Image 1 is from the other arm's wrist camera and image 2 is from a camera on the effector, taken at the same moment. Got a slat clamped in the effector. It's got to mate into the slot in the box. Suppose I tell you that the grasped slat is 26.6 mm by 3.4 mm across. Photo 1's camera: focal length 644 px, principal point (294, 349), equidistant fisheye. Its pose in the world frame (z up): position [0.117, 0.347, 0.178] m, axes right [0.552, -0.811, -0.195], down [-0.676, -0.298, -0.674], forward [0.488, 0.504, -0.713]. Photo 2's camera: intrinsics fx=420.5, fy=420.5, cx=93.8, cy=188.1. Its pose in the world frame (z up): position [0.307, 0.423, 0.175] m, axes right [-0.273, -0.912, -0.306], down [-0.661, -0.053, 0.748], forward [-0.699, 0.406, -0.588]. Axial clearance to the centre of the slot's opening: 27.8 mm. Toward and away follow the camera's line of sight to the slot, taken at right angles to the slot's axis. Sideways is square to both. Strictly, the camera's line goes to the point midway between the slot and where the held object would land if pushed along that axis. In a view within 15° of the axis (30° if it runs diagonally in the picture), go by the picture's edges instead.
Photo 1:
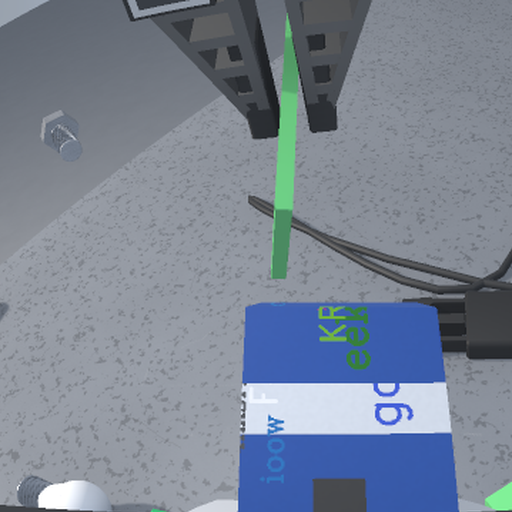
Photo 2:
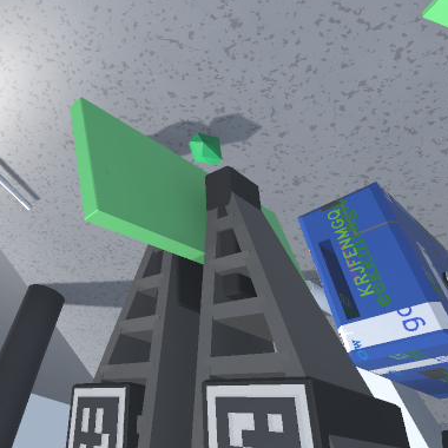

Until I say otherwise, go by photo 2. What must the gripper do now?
Tilt the slat's tail end 2 degrees toward the top of the picture and 6 degrees away from the viewer, pivoting on its tip. Twist it 3 degrees clockwise, as seen from its tail end. Move the slat 0.0021 m toward the top of the picture and 0.0007 m toward the viewer. Then slide it straight in.

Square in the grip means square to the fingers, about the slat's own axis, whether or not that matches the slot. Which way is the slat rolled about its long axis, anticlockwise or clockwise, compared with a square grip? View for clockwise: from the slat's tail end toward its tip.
Anticlockwise
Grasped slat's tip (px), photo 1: (280, 247)
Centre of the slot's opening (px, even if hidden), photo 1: (290, 371)
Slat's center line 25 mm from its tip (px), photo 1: (285, 153)
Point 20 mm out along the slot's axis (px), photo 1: (290, 280)
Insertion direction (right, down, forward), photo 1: [0.00, 0.88, -0.48]
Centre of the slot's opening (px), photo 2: (337, 277)
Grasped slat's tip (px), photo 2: (287, 254)
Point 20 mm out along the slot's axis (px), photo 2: (306, 258)
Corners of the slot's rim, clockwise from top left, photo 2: (317, 242), (329, 238), (360, 316), (347, 320)
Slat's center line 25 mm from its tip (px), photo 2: (242, 232)
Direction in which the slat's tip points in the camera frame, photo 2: [0.74, 0.32, 0.60]
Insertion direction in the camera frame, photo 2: [0.76, 0.39, 0.52]
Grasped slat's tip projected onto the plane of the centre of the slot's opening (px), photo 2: (332, 281)
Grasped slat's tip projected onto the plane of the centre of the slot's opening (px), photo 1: (279, 369)

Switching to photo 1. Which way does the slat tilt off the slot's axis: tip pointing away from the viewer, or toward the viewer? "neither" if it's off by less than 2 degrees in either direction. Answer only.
Away

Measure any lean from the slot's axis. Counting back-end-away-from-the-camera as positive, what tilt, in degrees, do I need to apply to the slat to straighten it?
6 degrees
